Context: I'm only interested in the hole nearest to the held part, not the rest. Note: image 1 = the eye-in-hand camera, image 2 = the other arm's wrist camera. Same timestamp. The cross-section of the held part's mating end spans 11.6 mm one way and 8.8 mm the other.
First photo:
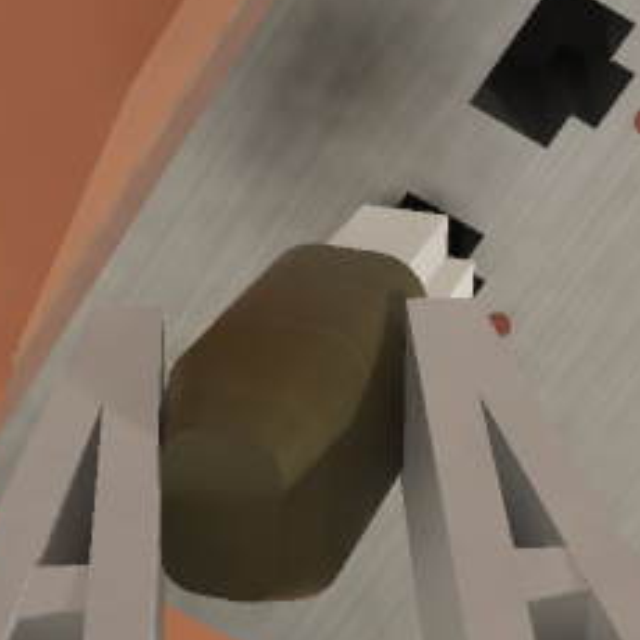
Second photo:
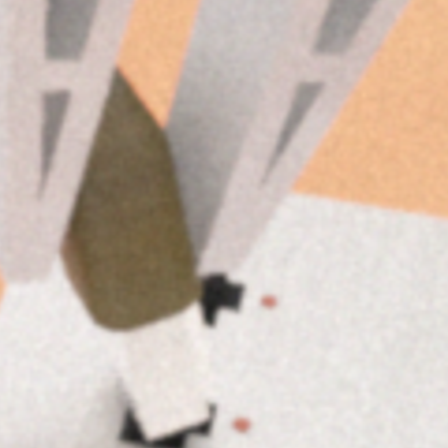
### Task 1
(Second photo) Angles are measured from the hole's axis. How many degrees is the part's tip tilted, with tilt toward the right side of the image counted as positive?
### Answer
15.5°

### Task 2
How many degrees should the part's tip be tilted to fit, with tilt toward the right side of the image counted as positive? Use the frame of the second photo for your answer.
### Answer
-15.5°

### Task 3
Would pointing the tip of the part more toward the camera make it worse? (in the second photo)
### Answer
Yes

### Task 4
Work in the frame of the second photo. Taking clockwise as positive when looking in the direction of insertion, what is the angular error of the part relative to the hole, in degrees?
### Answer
-30.2°

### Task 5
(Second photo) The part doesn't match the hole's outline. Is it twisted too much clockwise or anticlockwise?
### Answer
anticlockwise
